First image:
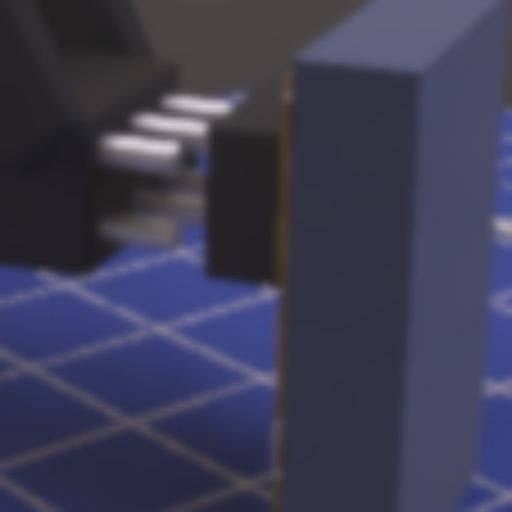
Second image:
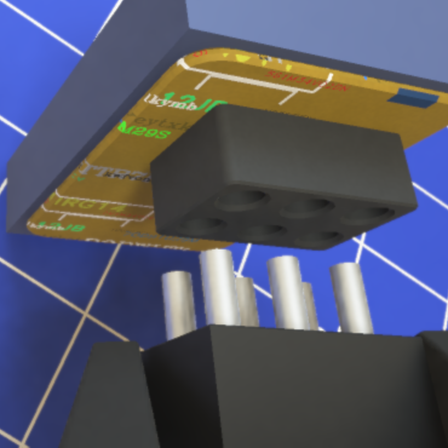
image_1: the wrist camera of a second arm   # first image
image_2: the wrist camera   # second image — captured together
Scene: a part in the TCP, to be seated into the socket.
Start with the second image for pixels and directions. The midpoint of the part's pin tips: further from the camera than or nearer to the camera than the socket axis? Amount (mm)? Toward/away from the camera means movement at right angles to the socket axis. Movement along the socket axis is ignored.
0.1 mm further
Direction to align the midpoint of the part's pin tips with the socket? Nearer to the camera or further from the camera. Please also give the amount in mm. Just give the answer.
0.1 mm nearer
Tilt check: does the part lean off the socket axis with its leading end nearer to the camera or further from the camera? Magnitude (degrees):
0 degrees
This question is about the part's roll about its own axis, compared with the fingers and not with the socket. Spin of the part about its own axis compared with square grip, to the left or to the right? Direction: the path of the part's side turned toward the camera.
Right
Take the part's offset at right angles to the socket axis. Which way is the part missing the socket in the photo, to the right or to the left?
It's missing it to the left.
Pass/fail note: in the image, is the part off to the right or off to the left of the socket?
Off to the left
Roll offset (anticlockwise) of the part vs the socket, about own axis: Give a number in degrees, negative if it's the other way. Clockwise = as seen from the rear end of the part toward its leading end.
0
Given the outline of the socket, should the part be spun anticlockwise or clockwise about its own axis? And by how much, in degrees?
0 degrees
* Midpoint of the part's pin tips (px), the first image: [207, 175]
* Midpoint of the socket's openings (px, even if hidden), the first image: [246, 168]
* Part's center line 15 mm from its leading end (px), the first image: [118, 164]
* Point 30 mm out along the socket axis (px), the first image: [66, 147]
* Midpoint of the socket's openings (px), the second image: [283, 221]
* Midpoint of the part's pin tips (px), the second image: [259, 271]
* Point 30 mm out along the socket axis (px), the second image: [316, 414]
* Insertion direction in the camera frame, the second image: [-0.03, -0.90, 0.43]
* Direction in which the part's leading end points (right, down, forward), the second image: [-0.02, -0.90, 0.43]
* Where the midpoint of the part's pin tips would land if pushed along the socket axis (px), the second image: [252, 226]
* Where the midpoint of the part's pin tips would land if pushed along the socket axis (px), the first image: [254, 181]
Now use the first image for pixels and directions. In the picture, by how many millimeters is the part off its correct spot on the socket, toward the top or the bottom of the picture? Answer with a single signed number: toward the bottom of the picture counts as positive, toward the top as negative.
+1.8 mm
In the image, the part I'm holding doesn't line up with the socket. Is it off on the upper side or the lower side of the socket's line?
lower
